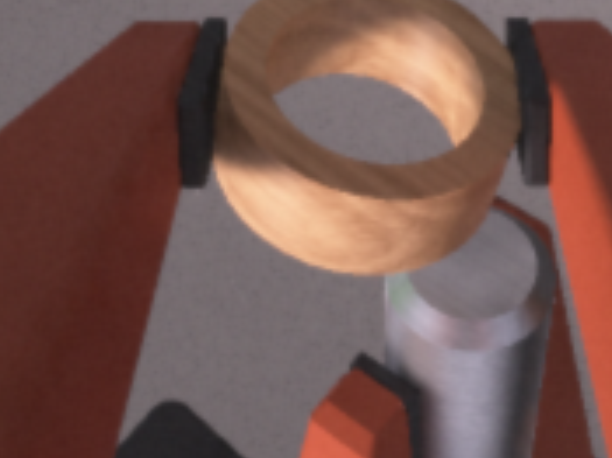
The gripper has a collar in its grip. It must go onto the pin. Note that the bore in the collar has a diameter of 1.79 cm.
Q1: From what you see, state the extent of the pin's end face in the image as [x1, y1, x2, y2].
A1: [405, 207, 536, 320]
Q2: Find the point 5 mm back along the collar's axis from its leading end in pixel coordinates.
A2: (366, 113)
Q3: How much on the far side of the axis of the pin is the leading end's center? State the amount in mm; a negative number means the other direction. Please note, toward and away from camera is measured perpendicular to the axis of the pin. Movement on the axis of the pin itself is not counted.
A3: -4.5
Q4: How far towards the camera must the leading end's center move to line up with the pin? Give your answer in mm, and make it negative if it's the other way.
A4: -4.5
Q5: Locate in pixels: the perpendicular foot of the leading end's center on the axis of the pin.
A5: (481, 115)
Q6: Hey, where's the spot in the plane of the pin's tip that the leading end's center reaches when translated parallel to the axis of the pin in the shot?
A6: (358, 297)
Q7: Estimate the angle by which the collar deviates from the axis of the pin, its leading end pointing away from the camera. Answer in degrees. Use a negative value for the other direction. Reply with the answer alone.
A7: -1
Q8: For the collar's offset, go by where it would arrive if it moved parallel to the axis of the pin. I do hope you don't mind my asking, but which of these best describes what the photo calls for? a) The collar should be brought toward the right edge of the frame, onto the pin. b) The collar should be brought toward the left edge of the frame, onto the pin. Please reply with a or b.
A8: a
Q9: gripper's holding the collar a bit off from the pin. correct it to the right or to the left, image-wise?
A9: to the right
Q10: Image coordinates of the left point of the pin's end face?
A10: (405, 259)
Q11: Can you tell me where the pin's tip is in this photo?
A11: (471, 261)
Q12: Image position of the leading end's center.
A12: (355, 152)
